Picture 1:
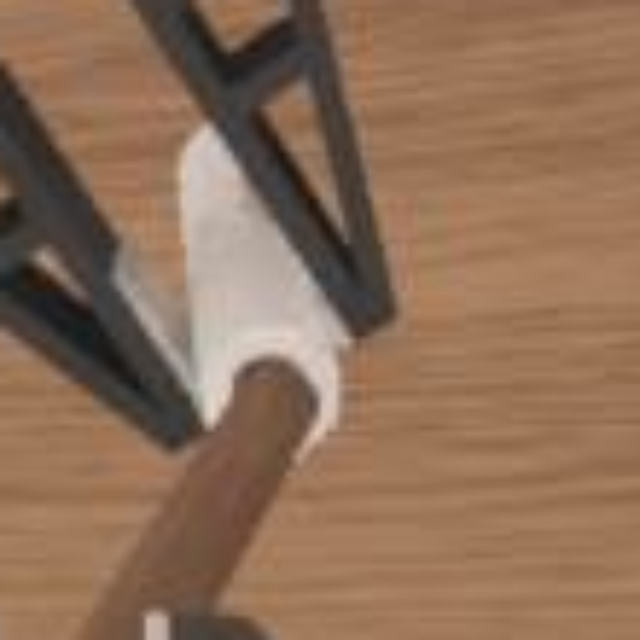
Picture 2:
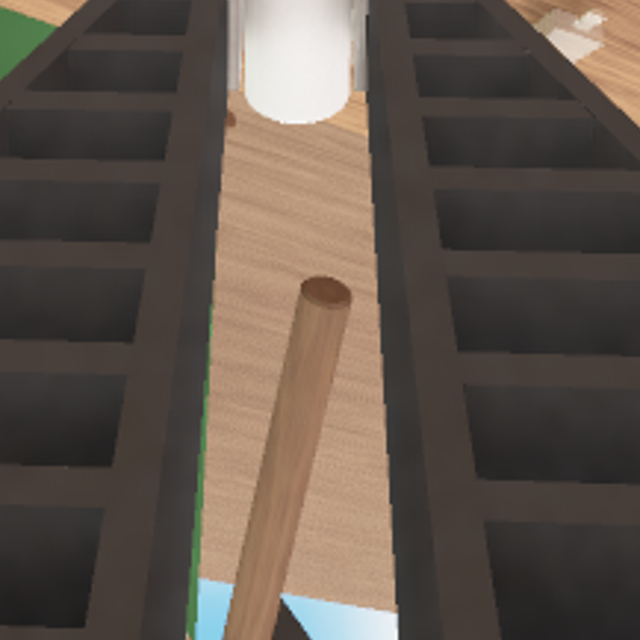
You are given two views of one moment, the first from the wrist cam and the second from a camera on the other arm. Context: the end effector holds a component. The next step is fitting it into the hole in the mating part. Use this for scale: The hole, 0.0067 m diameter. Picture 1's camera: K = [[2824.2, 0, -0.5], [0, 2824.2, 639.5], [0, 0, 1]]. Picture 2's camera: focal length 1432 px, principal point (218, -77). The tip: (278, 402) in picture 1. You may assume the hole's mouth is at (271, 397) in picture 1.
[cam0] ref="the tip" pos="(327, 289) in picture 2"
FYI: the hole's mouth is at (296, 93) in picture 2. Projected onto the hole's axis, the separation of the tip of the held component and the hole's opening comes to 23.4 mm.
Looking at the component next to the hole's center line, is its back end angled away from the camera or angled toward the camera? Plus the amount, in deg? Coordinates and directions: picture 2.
toward, 10°

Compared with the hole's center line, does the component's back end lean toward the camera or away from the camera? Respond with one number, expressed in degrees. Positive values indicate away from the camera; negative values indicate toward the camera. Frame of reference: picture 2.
-10

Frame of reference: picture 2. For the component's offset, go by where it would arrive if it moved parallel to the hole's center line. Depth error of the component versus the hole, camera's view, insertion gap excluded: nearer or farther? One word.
nearer

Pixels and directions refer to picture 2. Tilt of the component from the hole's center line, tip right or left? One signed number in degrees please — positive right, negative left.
+10

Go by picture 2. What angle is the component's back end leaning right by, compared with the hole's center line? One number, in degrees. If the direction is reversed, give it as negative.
-10

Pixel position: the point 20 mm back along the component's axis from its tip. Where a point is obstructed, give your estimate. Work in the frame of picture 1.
(226, 490)

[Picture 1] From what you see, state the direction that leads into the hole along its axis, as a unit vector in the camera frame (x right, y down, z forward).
[0.03, -0.43, 0.90]

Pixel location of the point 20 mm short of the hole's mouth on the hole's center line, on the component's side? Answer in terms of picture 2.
(295, 223)

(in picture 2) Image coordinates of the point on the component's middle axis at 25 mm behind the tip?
(289, 454)

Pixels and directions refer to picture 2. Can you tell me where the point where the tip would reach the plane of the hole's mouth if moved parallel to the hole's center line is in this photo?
(331, 135)

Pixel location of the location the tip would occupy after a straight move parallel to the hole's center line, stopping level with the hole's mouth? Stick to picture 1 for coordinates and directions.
(262, 301)
